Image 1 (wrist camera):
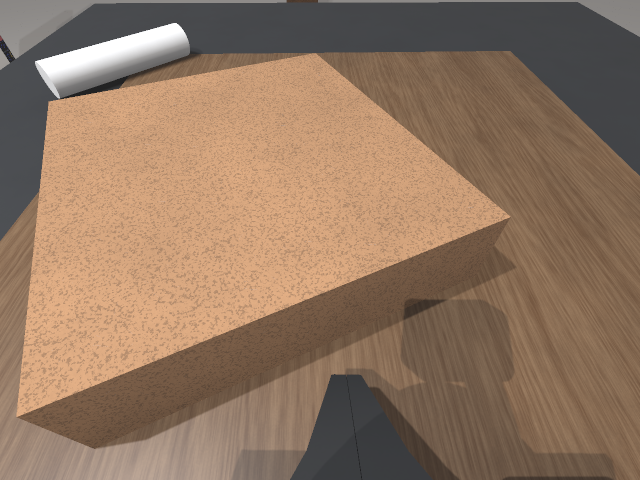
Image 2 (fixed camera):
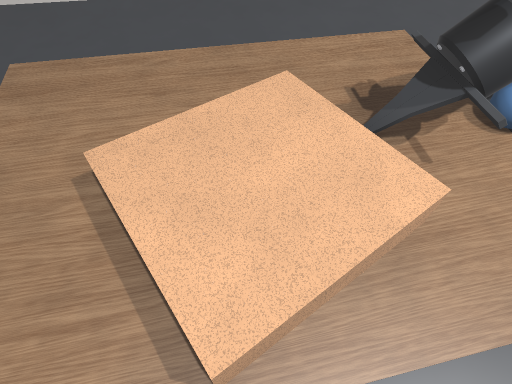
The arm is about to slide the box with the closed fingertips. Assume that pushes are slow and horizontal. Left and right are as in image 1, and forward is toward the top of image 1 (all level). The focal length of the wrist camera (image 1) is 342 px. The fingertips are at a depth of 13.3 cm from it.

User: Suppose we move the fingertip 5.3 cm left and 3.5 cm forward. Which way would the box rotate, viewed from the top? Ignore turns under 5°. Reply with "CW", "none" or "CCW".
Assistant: CW

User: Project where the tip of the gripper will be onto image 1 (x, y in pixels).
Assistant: [226, 300]

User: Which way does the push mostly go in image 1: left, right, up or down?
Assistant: left

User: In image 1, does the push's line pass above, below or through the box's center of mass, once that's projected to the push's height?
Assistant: Below it
